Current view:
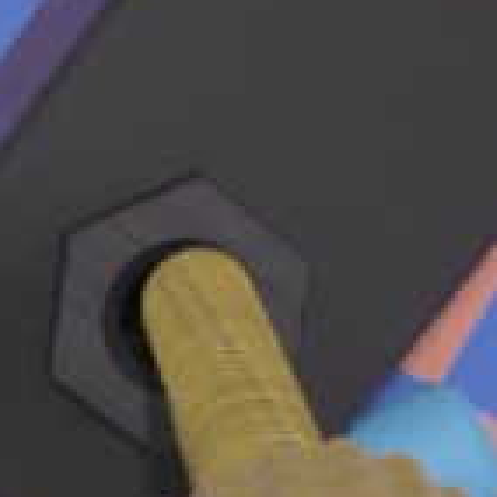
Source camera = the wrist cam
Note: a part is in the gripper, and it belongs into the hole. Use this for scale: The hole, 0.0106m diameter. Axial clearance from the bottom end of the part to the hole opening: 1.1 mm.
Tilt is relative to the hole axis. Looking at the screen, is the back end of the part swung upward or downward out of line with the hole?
downward

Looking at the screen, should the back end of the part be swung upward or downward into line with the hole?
upward

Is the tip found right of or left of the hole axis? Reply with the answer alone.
right

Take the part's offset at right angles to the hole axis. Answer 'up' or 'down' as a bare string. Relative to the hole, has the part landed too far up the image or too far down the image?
up

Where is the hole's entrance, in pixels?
(181,319)

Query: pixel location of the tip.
(197,300)

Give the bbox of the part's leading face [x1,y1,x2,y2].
[143, 248, 252, 351]

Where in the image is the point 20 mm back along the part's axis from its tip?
(229,389)

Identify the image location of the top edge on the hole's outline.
(184,259)

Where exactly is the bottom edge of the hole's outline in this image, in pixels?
(179,378)

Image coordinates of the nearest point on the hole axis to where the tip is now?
(184,321)

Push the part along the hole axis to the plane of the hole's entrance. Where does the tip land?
(195,298)
